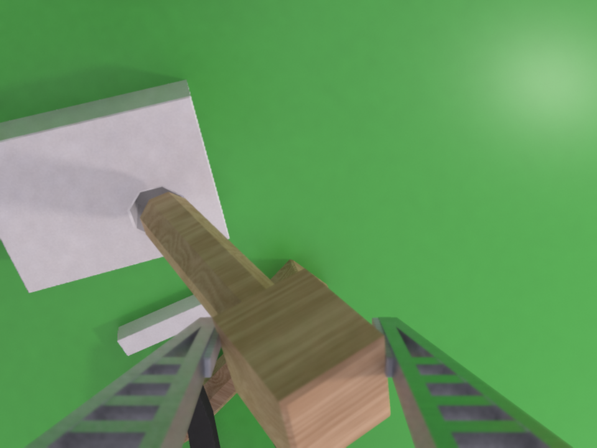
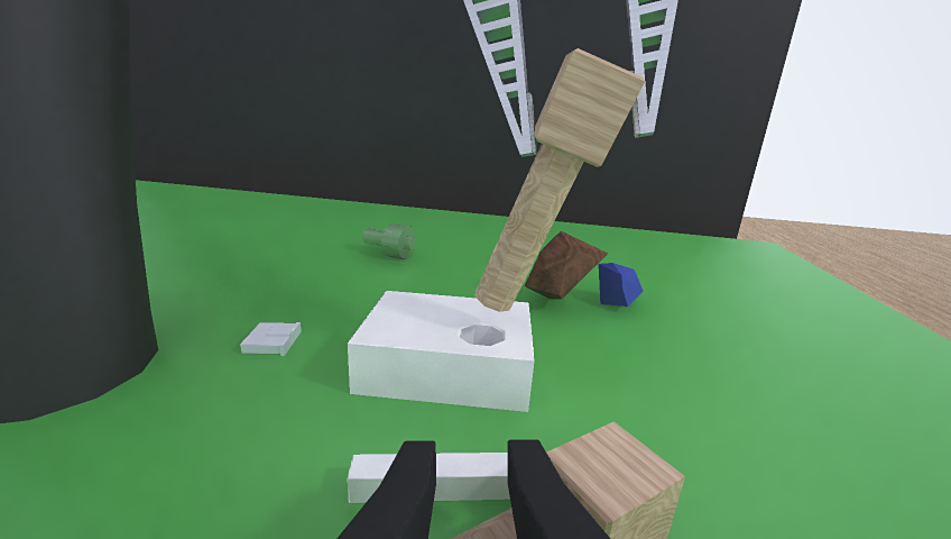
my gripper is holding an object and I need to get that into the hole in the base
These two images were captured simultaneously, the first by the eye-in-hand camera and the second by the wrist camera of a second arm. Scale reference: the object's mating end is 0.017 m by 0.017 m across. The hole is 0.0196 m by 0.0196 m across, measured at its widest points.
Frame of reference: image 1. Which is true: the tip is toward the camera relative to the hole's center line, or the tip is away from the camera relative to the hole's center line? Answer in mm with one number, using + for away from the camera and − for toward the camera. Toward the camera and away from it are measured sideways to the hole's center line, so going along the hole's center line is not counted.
-5.9

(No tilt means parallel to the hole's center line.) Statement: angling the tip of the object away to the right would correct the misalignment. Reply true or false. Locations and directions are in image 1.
true

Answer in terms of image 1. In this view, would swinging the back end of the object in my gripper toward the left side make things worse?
No
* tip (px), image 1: (165, 216)
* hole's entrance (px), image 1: (159, 213)
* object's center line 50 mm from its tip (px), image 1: (229, 286)
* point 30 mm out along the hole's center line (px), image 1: (160, 252)
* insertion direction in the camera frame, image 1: [-0.23, -0.45, 0.86]
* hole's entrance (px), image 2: (481, 333)
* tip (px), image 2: (492, 300)
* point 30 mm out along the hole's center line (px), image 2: (486, 271)
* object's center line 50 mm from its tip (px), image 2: (539, 200)
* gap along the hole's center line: 14.8 mm
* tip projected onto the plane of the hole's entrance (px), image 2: (490, 329)
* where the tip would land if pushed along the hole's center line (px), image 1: (164, 198)
